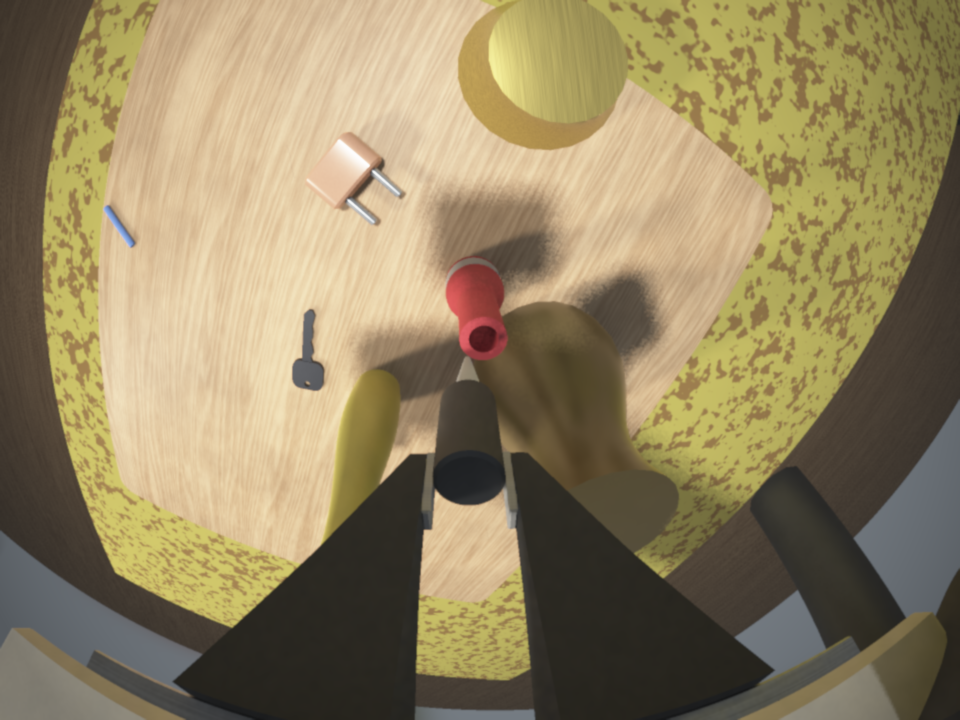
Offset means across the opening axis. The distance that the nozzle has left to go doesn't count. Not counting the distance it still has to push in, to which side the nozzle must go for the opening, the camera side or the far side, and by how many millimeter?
To the camera side, 3.8 mm.
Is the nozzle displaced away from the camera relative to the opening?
Yes
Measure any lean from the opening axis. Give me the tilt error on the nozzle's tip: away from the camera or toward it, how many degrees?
Away from the camera, 6°
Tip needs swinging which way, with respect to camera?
Toward the camera.
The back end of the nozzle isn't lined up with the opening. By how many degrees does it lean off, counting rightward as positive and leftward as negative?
-2°
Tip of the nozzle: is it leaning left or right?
Right.
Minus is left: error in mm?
-7.2 mm
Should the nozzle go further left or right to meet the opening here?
right
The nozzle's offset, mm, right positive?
-7.2 mm
